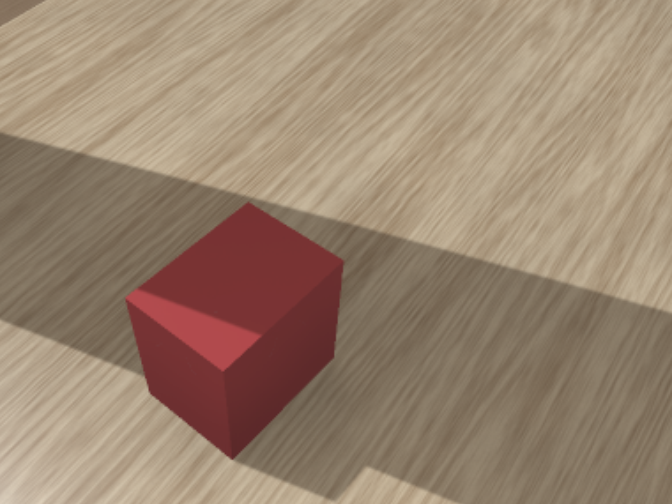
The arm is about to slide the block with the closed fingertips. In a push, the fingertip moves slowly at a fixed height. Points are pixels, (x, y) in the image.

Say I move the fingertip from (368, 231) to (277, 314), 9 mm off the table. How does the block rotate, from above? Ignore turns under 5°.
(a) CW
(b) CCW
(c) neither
c
